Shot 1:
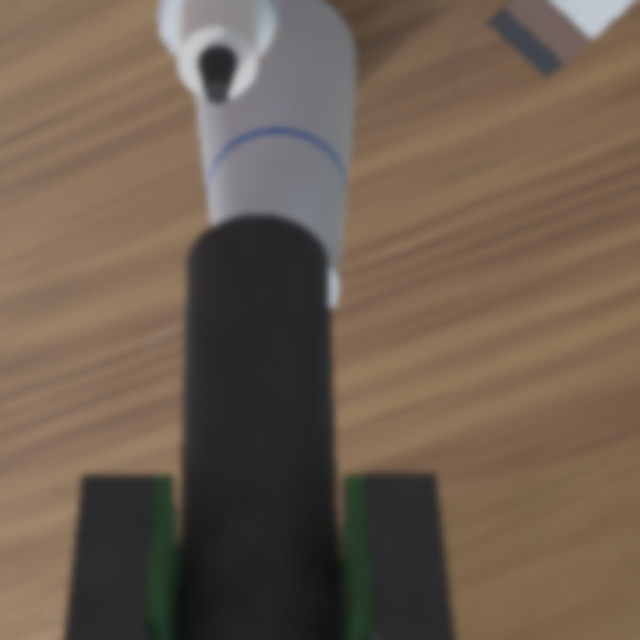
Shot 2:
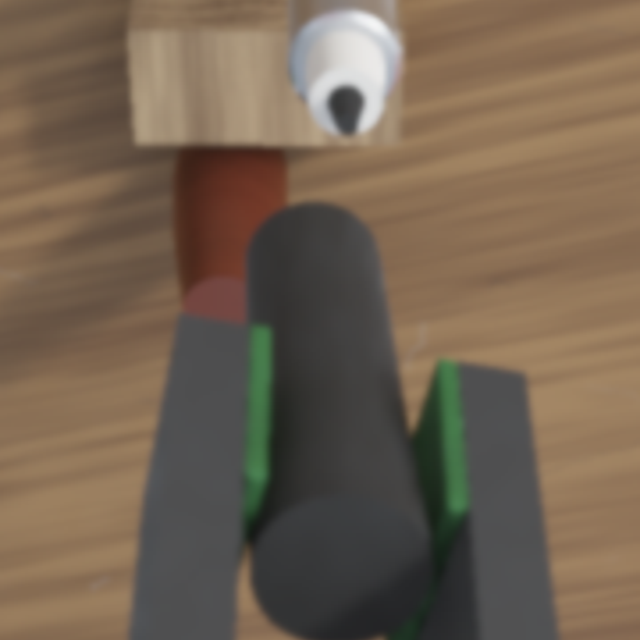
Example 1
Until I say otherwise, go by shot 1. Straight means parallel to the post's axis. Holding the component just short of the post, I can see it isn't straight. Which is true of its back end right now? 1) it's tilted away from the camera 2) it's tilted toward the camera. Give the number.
1
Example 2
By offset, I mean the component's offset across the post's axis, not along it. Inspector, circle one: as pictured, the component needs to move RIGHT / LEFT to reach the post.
Left
